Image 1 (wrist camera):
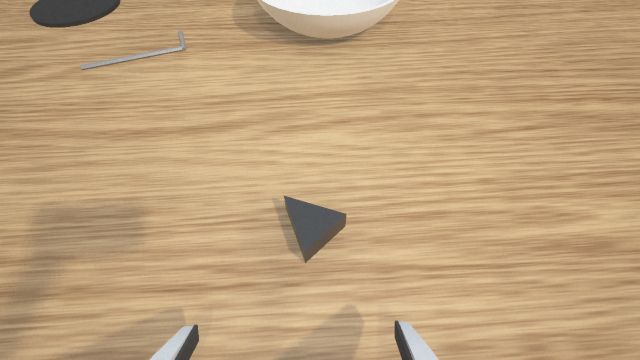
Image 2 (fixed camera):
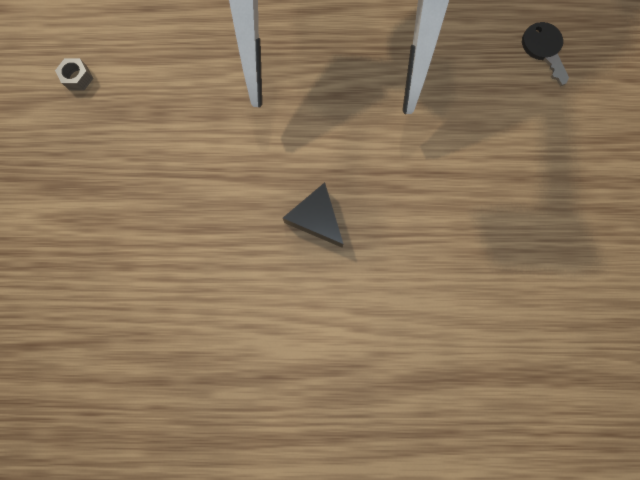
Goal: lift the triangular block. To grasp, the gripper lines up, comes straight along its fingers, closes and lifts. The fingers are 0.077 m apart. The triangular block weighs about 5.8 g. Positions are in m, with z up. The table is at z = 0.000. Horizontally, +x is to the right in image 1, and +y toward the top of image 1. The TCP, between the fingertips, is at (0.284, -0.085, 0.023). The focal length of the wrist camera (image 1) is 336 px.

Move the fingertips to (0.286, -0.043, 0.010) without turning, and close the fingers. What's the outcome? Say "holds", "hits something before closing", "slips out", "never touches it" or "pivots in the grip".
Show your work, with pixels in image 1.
Open fingertips: (228, 247) and (382, 244)
Their height above the table: 0.010 m
Way in: clear.
The fingers overlap it by 0.005 m from their tips.
They meet a corner or a slope.
That's too steep for friction to hold.
Answer: slips out

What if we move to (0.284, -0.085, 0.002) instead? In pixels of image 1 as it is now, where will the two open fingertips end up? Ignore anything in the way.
(212, 344) and (386, 341)

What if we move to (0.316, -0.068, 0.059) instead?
(272, 249) and (498, 245)

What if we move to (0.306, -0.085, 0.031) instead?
(252, 326) and (458, 322)
